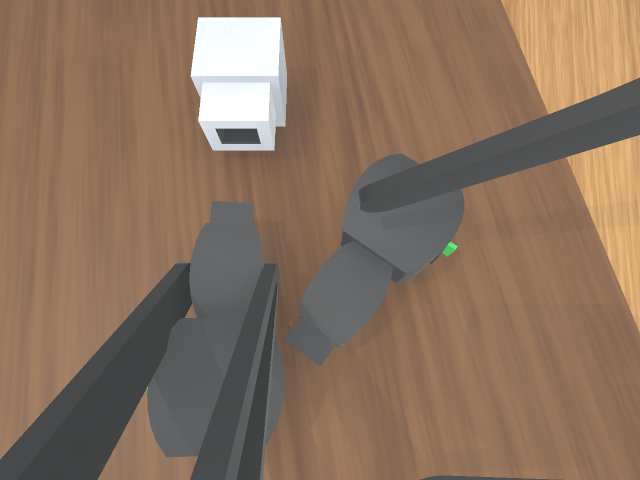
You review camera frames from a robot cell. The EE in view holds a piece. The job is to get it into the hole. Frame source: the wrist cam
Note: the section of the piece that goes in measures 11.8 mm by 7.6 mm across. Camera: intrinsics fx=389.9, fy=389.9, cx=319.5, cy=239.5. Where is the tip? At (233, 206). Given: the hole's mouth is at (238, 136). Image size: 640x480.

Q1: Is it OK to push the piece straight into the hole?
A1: No. Turn the piece 10° counterclockwise, as seen from its back end. Then guide it straight in.
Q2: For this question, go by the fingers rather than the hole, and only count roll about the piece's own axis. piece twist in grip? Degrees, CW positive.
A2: +10°
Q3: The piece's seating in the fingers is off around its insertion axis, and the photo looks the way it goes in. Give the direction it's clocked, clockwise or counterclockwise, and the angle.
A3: clockwise, 10°
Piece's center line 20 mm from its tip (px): (228, 272)
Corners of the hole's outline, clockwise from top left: (216, 129), (255, 129), (259, 143), (222, 143)
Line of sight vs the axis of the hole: 58°
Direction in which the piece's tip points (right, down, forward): [-0.01, -0.95, 0.31]
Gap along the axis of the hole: 24 mm
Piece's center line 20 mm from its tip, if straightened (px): (228, 272)
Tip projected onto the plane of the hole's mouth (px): (238, 136)
